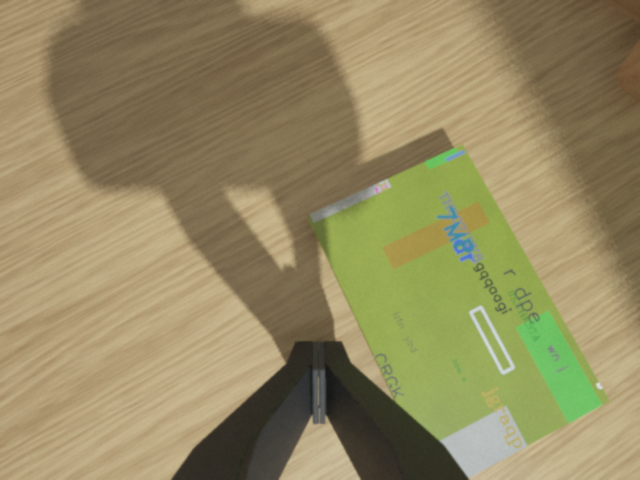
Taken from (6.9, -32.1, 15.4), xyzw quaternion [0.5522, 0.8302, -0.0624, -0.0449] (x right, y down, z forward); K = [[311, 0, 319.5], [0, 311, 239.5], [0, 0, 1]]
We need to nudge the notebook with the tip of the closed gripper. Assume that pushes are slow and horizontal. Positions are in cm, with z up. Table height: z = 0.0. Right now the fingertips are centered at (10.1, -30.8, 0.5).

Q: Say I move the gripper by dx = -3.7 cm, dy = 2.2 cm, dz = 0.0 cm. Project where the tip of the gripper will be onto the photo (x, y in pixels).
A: (391, 306)

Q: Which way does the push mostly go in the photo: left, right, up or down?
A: right

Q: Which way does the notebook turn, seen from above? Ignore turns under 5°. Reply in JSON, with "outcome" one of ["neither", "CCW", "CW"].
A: {"outcome": "CW"}
